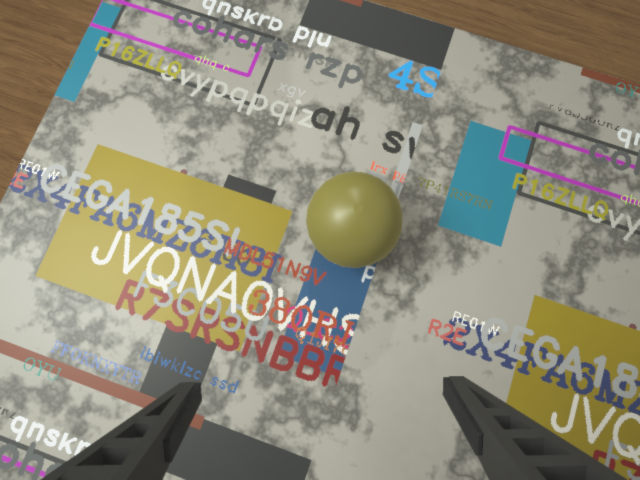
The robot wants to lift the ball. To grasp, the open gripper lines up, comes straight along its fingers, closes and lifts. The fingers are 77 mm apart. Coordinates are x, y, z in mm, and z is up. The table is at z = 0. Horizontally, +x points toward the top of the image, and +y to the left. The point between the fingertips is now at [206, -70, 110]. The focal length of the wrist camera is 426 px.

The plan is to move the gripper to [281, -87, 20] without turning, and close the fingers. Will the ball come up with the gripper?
Yes.

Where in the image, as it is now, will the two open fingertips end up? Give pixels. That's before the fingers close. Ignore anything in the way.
[283, 222] and [421, 219]

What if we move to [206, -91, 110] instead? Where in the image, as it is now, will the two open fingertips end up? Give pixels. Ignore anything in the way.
[266, 391] and [507, 385]

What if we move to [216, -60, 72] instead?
[206, 348] and [392, 344]

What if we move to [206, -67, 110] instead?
[192, 391] and [433, 385]

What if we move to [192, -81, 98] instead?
[240, 428] and [466, 423]

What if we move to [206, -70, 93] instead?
[214, 383] and [429, 378]

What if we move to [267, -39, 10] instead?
[202, 249] and [335, 247]

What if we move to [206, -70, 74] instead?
[226, 375] and [417, 371]
